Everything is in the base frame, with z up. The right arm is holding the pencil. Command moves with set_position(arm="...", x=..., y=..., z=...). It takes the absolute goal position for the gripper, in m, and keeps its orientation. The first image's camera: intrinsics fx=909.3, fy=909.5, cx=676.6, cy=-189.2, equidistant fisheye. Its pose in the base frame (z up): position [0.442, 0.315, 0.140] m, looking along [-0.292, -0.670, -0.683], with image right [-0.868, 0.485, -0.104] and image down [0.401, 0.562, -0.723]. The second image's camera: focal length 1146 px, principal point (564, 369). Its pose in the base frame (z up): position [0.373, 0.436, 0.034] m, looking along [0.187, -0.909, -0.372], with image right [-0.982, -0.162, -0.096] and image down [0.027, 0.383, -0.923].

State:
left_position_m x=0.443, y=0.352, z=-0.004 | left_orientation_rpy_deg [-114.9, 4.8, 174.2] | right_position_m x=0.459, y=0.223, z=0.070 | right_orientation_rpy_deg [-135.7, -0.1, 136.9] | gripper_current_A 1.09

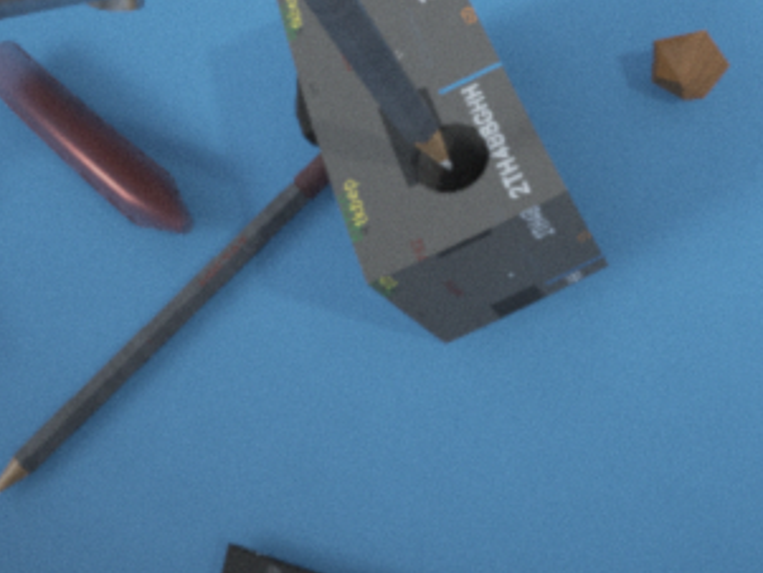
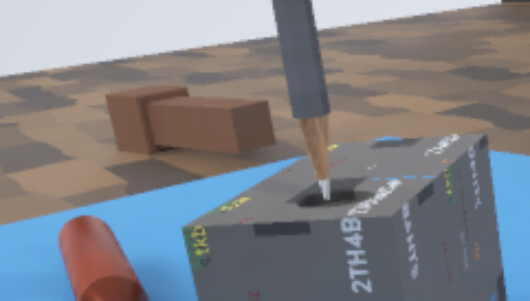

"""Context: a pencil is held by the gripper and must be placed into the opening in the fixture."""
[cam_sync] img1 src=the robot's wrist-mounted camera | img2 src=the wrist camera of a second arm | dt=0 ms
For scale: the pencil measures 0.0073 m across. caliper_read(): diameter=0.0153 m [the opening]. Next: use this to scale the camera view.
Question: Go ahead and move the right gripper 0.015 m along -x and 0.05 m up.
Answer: set_position(arm="right", x=0.444, y=0.223, z=0.120)
